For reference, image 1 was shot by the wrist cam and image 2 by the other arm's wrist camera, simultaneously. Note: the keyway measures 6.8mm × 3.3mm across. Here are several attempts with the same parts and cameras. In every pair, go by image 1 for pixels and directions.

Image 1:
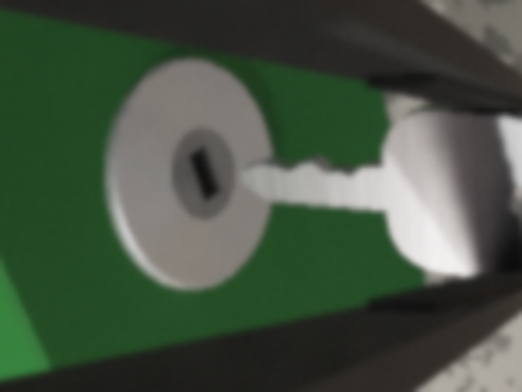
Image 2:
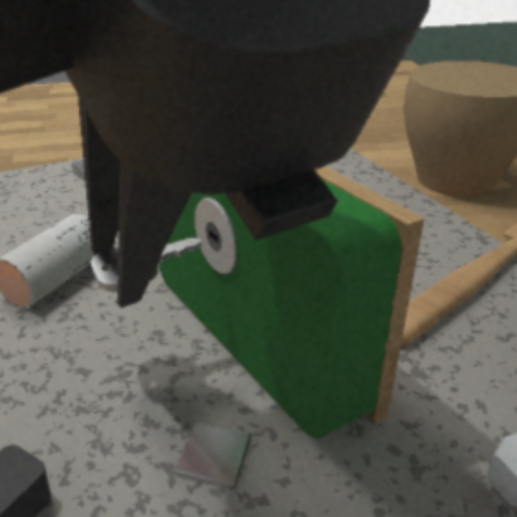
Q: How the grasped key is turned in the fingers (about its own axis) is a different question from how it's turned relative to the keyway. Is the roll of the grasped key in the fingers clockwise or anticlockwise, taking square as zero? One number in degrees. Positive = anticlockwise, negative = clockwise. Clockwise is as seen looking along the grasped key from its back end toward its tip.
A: 24.4
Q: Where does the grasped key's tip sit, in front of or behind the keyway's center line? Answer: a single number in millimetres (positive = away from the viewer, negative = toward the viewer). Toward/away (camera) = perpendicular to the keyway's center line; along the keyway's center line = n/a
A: 1
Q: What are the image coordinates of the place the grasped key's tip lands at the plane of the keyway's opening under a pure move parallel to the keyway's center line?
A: [211, 173]

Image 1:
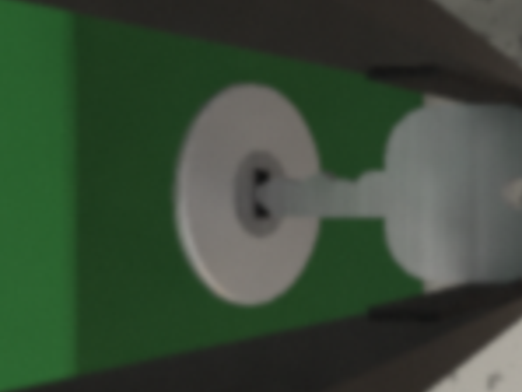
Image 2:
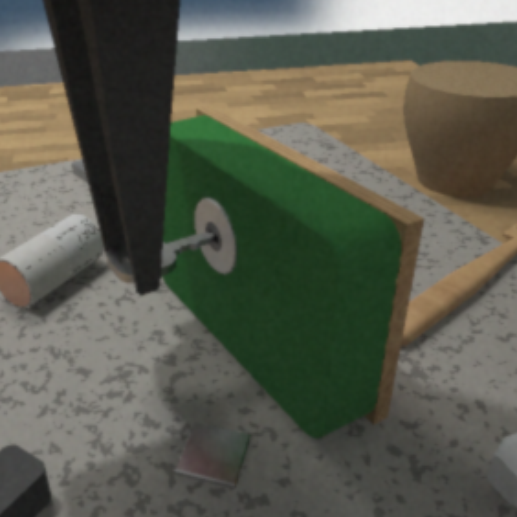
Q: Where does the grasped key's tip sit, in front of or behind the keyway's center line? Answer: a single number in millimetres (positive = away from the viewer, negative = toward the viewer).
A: 0
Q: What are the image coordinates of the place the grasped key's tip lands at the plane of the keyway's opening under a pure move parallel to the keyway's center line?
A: [261, 193]

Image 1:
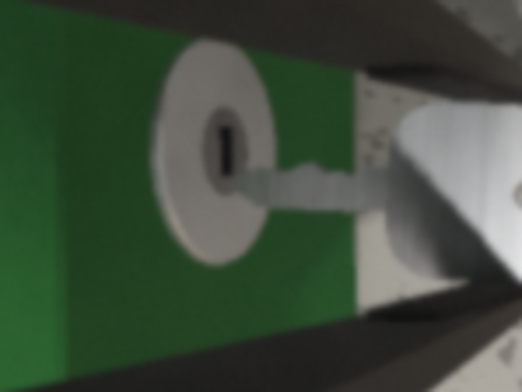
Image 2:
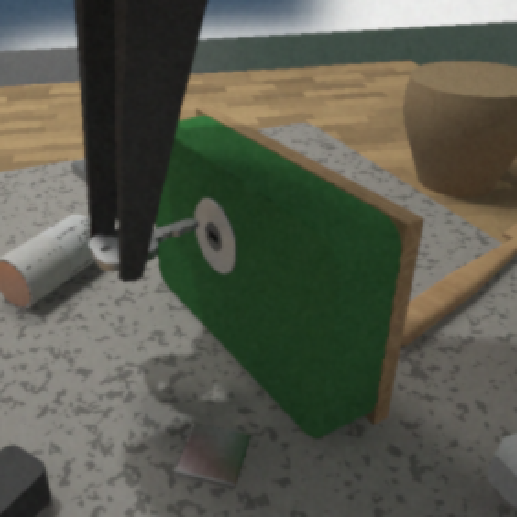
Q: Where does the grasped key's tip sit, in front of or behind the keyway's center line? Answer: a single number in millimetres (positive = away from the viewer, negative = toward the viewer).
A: -5
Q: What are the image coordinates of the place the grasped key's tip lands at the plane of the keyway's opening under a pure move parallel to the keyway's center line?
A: [204, 182]

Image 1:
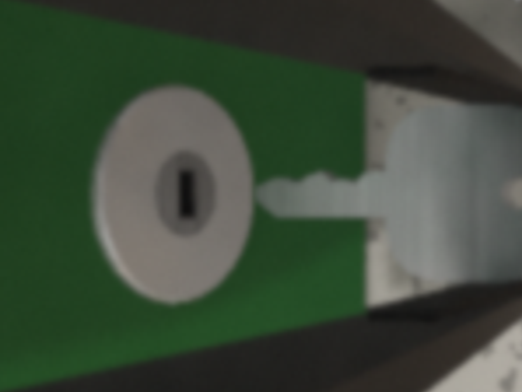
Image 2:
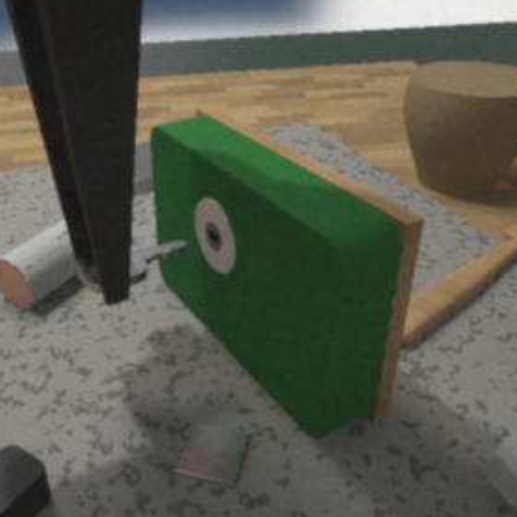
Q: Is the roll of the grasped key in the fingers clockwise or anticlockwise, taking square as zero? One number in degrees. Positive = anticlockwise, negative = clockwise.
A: 0.0
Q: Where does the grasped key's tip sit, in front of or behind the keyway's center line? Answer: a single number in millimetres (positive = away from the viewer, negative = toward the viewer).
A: 0
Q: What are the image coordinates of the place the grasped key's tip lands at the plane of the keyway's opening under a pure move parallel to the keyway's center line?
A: [186, 194]

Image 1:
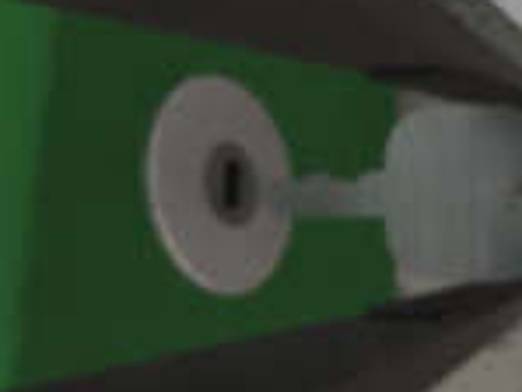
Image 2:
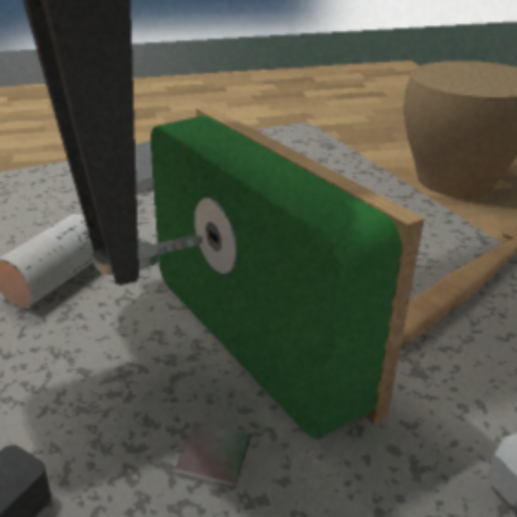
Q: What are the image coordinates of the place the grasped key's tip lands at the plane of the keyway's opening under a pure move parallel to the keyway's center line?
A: [233, 197]
